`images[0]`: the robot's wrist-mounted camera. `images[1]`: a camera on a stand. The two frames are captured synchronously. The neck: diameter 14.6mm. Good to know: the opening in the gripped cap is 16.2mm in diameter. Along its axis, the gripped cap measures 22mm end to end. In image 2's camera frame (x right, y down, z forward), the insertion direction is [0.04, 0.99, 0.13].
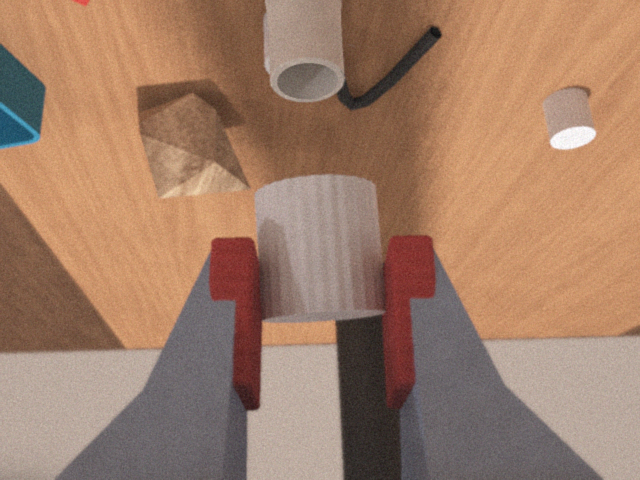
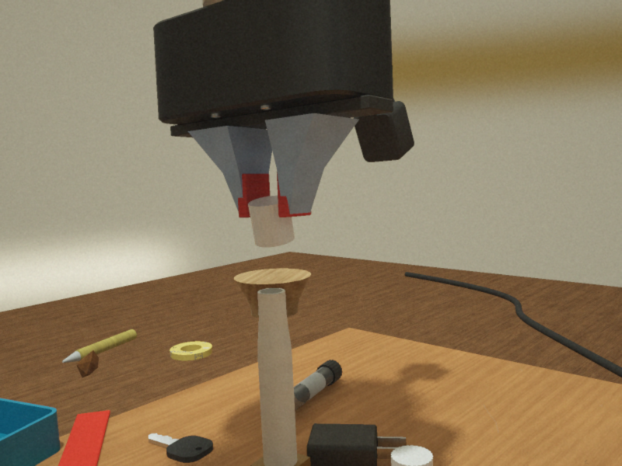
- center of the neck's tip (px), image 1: (307, 81)
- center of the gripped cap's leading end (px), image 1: (315, 192)
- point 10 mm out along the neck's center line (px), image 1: (309, 126)
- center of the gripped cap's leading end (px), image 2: (274, 240)
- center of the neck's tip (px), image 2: (271, 290)
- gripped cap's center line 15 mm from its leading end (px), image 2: (270, 213)
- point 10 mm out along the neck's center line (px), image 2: (270, 272)
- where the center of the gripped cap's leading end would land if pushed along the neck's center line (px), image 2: (277, 289)
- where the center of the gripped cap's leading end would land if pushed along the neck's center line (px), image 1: (308, 67)
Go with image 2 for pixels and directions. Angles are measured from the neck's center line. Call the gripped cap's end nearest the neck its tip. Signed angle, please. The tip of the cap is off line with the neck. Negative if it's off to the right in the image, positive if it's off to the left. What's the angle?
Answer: -6°
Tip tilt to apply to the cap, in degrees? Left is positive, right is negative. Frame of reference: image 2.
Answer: +6°
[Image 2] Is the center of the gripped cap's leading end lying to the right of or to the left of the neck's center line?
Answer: right
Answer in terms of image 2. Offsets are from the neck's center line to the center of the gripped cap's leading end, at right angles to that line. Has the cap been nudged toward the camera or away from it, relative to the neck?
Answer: Away from it
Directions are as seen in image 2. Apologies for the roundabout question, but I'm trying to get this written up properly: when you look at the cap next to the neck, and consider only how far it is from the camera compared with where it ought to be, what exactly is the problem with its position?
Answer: It's too far from the camera
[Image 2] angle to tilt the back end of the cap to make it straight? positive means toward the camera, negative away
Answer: -9°
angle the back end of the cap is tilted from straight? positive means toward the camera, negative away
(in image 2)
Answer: +9°
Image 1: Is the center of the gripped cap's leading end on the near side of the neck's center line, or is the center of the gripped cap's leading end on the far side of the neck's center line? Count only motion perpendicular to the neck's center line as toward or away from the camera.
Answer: near side
